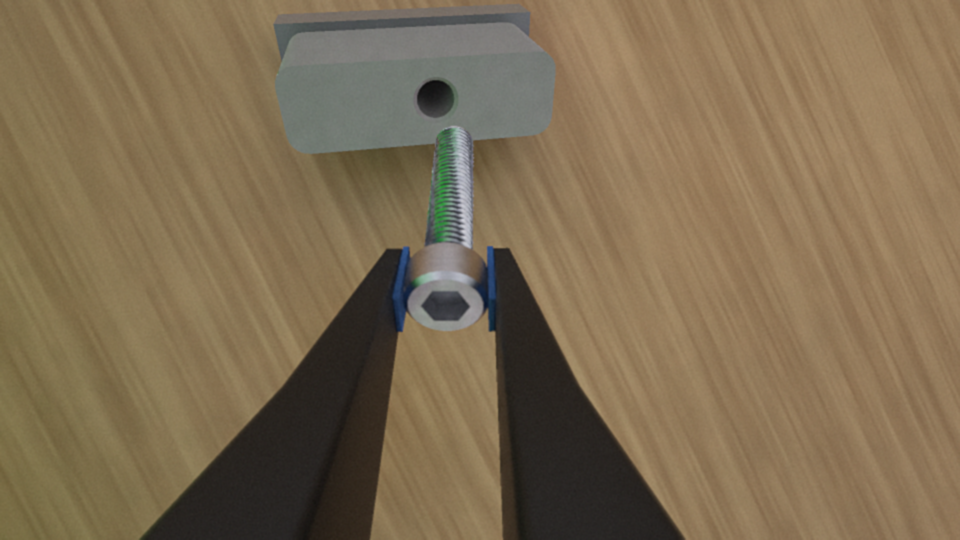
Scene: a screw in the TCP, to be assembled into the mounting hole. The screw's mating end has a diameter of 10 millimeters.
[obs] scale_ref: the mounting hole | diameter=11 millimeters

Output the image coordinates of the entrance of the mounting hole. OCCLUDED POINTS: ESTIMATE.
(436,100)
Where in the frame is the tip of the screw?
(454,142)
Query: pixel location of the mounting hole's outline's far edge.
(443,117)
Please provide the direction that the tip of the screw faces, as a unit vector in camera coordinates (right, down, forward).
[0.00, -0.69, 0.72]
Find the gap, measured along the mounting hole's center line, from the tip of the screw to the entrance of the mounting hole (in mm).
21.3 mm
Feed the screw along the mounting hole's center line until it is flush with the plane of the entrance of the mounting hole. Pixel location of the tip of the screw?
(442,113)
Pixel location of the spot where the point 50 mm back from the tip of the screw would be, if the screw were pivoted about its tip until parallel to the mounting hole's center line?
(496,247)
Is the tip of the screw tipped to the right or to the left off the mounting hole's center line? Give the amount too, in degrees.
Right, 12 degrees
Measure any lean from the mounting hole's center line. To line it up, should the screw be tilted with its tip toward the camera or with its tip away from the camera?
Tilt it 2° with its tip away from the camera.
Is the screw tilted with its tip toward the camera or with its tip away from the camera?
It's tilted 2° with its tip toward the camera.
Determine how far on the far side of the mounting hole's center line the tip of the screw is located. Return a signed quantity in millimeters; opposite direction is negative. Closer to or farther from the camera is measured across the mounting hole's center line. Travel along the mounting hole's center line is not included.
4.4
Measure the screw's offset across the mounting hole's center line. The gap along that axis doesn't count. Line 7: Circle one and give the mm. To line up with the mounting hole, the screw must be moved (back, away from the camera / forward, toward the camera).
Forward, toward the camera, 4.4 mm
